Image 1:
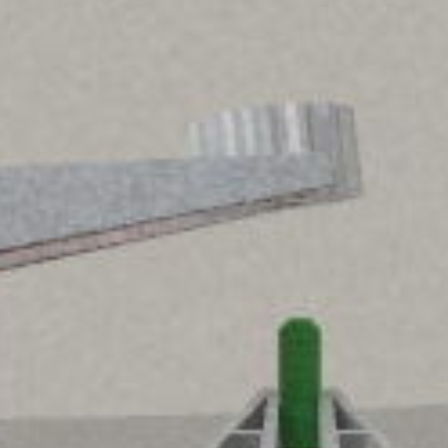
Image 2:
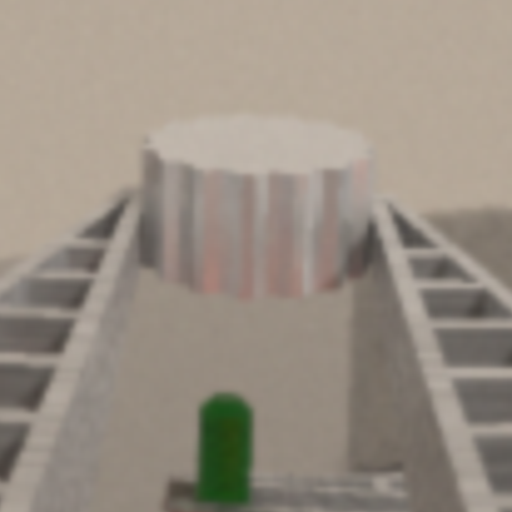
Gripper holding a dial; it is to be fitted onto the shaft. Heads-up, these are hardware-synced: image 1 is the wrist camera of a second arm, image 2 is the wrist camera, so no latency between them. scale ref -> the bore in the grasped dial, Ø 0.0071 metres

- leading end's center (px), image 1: (280, 205)
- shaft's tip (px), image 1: (299, 319)
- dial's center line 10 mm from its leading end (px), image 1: (272, 144)
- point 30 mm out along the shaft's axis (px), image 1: (299, 134)
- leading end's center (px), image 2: (255, 259)
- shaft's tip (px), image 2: (226, 397)
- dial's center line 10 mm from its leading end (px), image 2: (257, 178)
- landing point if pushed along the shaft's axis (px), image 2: (252, 405)
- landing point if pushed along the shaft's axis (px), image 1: (280, 320)
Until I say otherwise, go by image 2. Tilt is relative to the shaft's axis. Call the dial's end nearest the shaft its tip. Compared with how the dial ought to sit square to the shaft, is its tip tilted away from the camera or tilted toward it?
Away from the camera
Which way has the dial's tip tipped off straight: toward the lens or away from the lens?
Away from the lens, by 7°.
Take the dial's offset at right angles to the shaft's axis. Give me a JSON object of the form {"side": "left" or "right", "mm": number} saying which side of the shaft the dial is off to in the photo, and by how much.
{"side": "right", "mm": 3.2}
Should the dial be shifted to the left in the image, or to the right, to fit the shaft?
It should be shifted to the left.
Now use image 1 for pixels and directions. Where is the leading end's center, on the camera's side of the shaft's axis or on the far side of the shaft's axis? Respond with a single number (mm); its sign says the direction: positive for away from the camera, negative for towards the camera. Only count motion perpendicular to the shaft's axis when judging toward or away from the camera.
-2.9
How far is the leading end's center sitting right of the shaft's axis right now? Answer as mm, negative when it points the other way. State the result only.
-3.1
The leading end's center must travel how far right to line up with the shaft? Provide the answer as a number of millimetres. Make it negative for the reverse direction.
3.1
